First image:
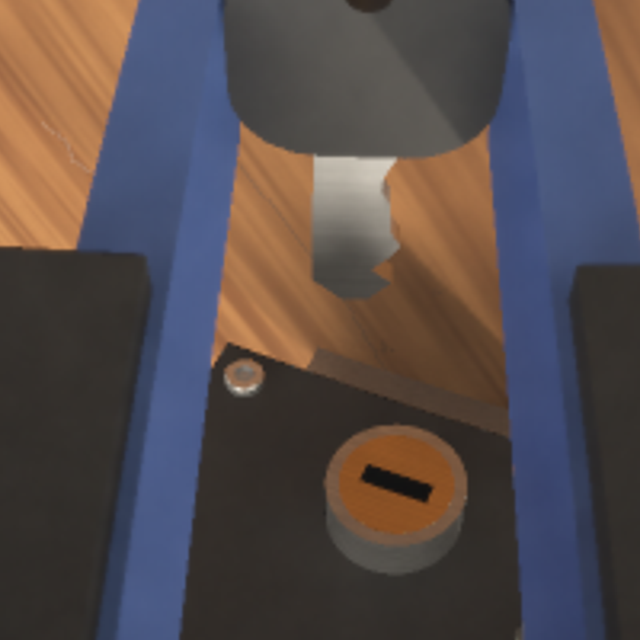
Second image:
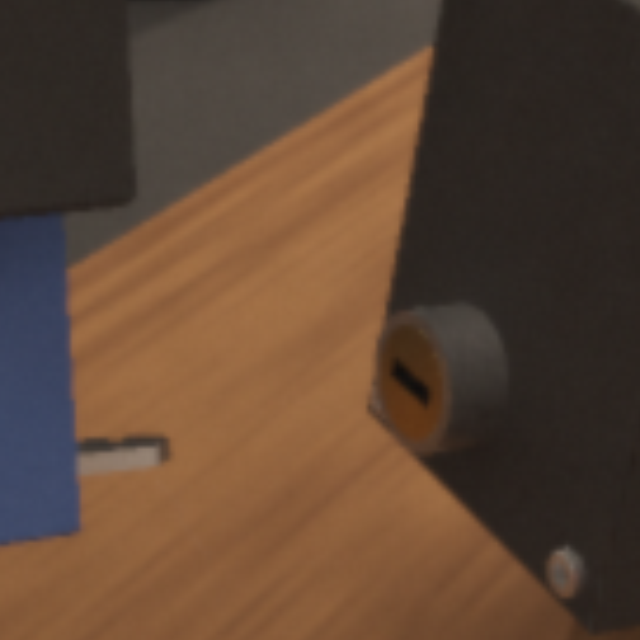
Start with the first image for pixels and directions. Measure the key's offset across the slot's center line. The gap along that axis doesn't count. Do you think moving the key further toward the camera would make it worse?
No
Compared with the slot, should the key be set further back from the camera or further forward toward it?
Further forward
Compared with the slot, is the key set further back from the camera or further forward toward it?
Further back
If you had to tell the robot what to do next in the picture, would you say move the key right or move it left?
I'd say move it right.
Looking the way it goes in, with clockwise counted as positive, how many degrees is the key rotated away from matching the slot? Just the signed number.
-21
